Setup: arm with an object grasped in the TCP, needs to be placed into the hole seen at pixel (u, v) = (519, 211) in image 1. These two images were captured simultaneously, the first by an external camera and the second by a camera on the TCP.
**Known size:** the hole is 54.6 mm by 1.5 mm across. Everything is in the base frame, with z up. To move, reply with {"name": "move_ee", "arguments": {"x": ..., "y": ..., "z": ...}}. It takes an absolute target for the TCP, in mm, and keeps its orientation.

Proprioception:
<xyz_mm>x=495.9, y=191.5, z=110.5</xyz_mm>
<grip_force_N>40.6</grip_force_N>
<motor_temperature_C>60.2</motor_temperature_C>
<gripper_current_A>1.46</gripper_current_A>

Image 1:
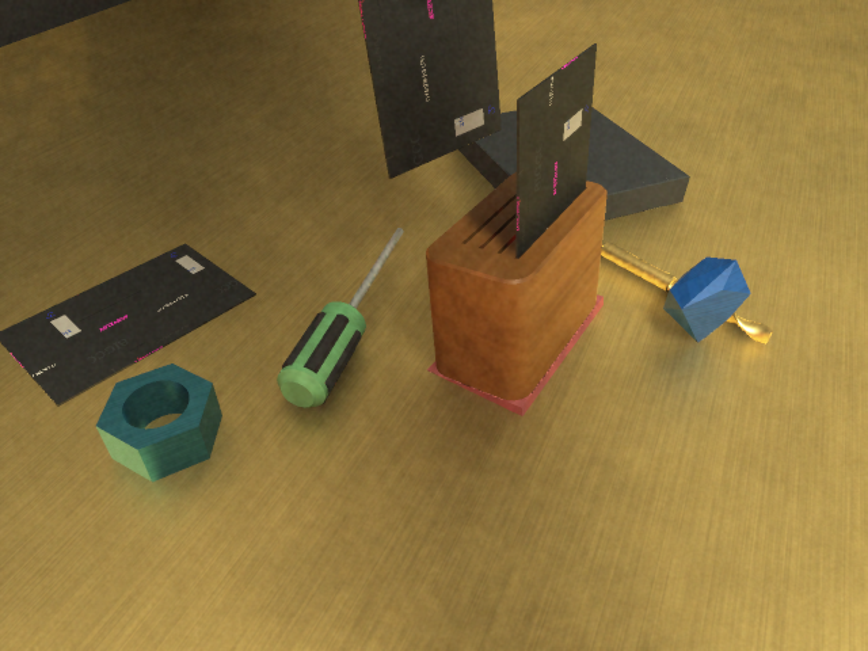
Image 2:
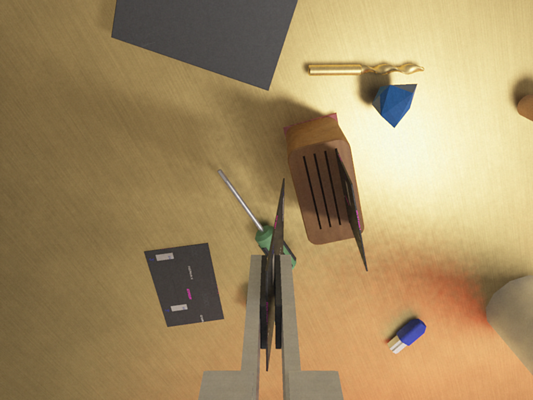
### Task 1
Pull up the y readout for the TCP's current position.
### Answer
191.5 mm
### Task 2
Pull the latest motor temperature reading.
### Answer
60.2 C
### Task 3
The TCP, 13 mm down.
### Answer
{"name": "move_ee", "arguments": {"x": 495.9, "y": 191.5, "z": 97.5}}
